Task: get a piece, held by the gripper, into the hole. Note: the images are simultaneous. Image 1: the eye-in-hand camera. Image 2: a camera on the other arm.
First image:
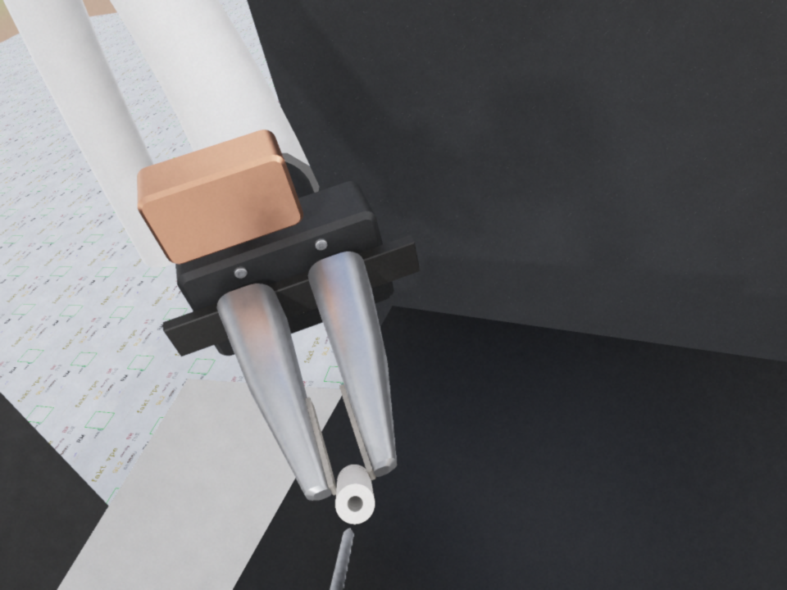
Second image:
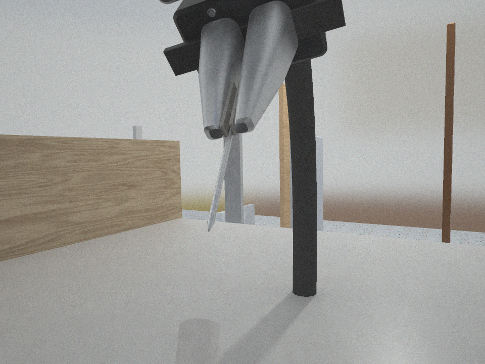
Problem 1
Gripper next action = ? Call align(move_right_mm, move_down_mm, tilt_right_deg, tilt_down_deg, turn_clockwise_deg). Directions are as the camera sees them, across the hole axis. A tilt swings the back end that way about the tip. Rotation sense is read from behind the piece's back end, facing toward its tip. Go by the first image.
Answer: align(1.7, 2.2, 5, -5, 0)
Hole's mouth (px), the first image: [355, 503]
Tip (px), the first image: [349, 528]
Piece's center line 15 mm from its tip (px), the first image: [343, 557]
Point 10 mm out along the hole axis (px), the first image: [355, 514]
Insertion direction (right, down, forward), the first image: [-0.08, 0.08, 0.99]
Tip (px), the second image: [208, 231]
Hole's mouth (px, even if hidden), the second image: [199, 326]
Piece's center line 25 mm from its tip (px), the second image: [220, 177]
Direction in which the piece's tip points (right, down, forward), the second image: [-0.11, 0.71, -0.70]
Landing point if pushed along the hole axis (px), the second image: [201, 322]
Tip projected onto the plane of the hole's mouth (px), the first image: [349, 495]
